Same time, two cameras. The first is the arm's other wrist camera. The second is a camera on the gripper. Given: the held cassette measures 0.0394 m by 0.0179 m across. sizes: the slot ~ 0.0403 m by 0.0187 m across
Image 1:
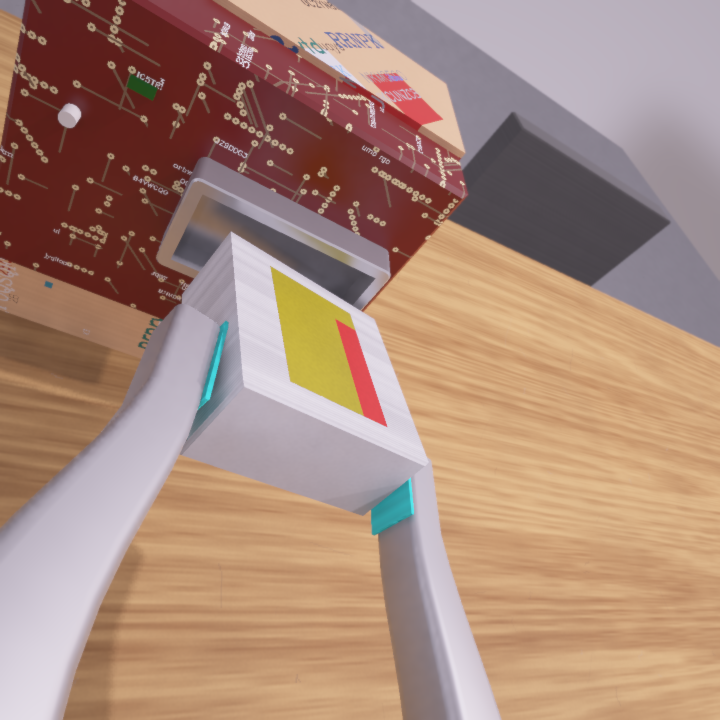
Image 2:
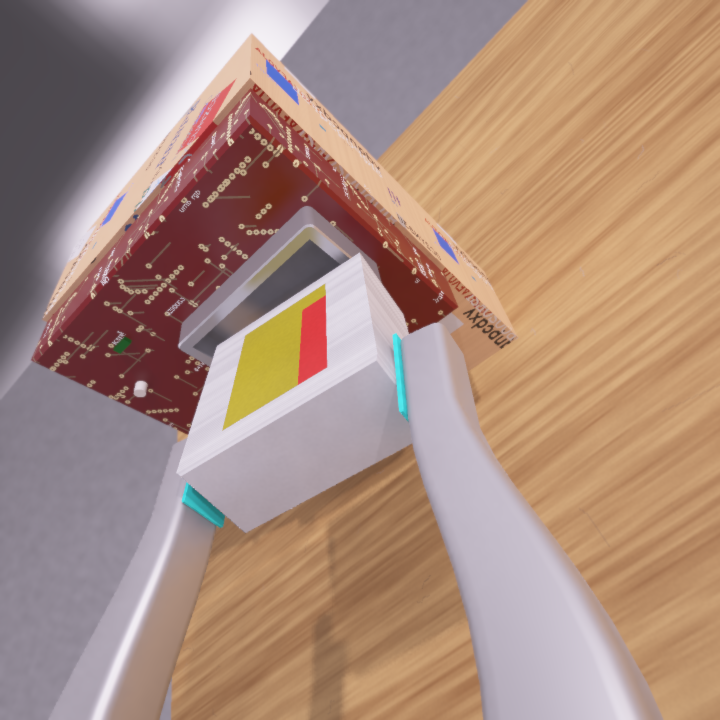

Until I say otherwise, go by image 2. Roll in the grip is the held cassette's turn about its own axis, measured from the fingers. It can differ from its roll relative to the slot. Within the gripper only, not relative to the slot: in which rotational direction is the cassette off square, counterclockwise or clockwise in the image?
Counterclockwise
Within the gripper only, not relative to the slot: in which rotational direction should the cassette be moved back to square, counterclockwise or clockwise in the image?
Clockwise
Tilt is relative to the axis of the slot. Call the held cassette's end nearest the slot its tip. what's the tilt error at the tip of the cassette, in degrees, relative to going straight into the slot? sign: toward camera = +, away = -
-12°
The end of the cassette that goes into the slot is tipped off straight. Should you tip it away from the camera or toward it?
toward
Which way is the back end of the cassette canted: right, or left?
It's canted left.
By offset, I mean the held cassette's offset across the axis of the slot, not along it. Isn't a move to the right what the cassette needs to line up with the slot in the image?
No
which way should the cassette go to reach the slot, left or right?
left
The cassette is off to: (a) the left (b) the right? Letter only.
b
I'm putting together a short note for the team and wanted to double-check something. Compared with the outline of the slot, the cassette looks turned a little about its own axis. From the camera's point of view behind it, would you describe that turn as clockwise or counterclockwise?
Clockwise
